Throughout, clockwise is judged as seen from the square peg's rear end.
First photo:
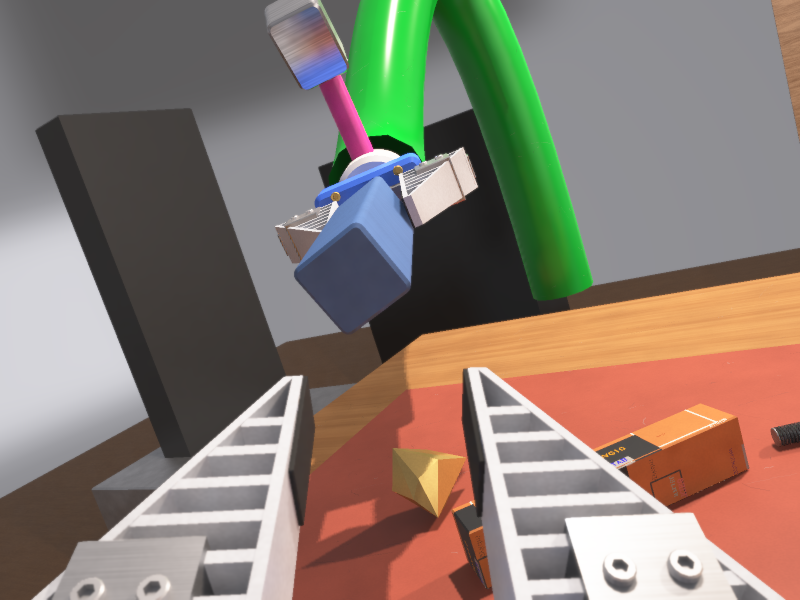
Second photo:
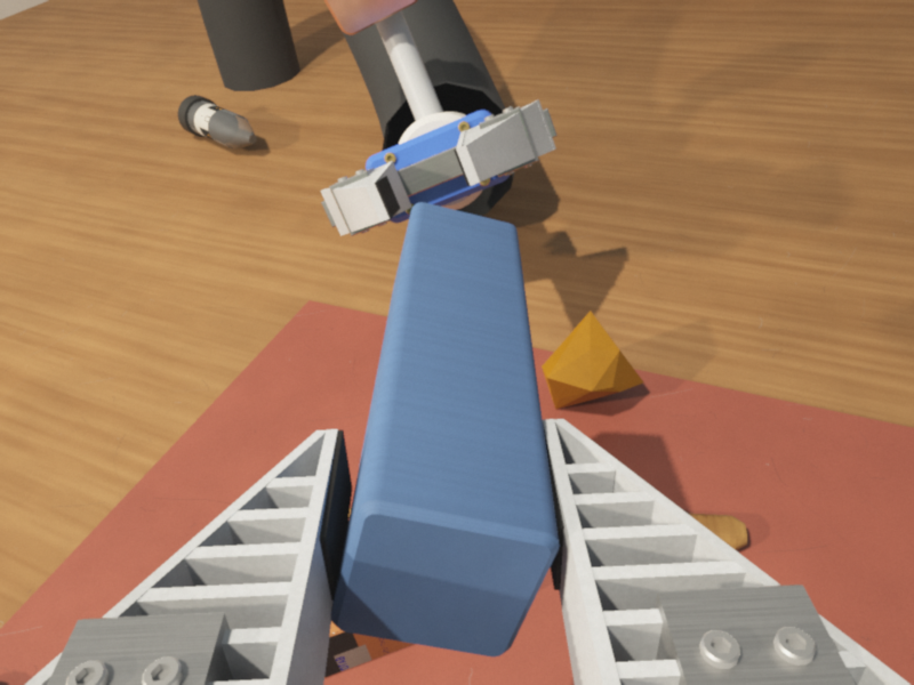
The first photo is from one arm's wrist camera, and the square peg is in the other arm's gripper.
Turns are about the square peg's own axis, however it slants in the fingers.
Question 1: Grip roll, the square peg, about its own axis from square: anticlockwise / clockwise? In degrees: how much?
clockwise, 16°

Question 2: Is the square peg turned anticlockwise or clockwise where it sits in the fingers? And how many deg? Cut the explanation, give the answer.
clockwise, 16°
